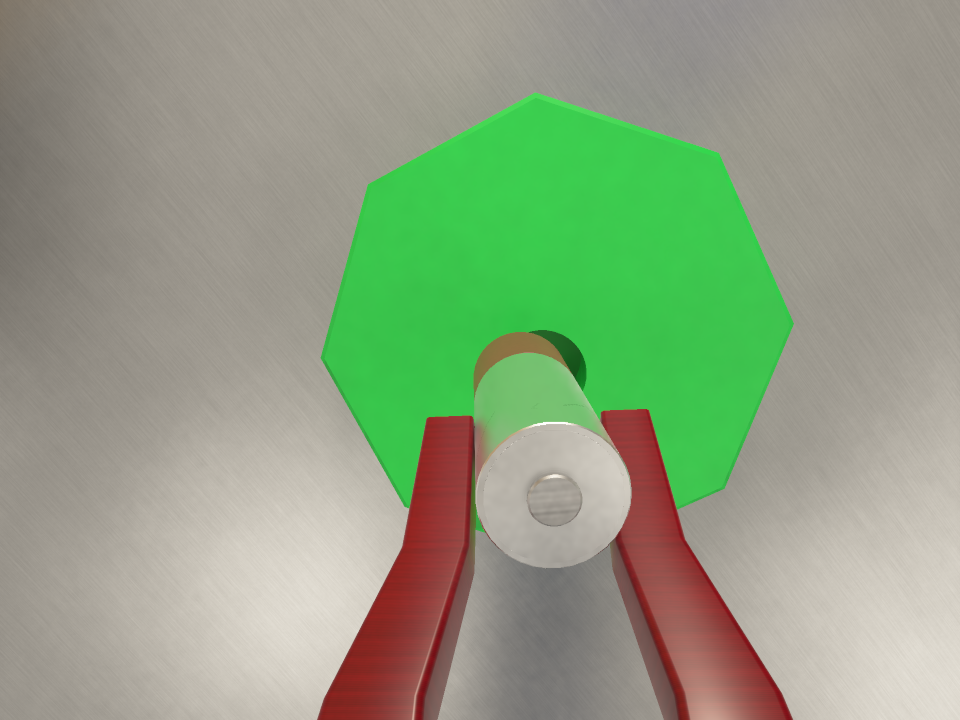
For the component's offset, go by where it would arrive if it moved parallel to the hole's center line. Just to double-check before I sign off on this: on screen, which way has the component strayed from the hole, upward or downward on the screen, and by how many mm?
Upward, 3.1 mm
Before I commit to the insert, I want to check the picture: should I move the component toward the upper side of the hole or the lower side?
Move it toward the lower side in the picture.
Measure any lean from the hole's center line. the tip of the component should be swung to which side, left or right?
right
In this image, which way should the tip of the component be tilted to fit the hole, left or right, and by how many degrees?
Right, 4 degrees
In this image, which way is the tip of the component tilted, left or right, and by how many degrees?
Left, 4 degrees
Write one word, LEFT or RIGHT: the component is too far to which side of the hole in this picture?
LEFT
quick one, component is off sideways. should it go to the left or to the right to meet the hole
to the right
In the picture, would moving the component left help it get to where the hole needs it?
No
